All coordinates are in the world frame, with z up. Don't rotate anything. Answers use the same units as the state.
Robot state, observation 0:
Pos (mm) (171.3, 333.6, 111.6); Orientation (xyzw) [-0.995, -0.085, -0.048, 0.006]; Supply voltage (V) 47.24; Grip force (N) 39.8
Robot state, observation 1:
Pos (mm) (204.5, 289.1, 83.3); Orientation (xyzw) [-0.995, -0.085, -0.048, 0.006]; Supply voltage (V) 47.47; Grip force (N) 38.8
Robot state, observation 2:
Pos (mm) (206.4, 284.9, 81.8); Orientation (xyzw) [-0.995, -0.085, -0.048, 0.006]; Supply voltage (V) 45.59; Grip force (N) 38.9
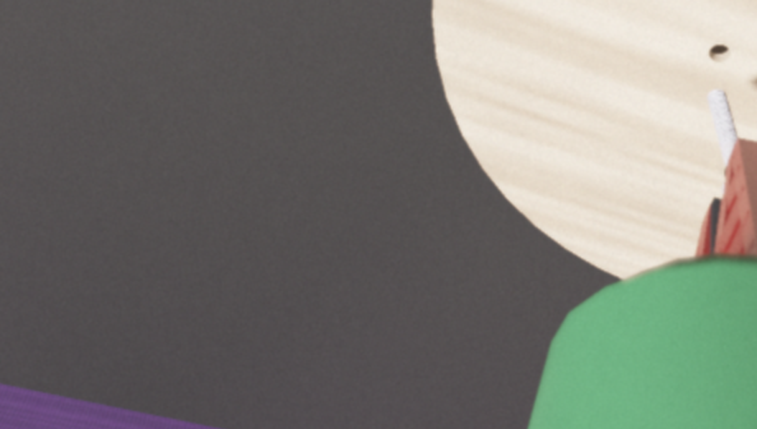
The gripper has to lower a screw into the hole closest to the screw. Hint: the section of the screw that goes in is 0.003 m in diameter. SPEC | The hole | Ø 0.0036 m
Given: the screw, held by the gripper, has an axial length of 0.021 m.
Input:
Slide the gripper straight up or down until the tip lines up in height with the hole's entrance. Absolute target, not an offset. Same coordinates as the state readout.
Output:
(206.4, 284.9, 68.0)
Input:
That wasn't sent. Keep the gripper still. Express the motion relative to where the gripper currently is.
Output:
(0.0, 0.0, 0.0)
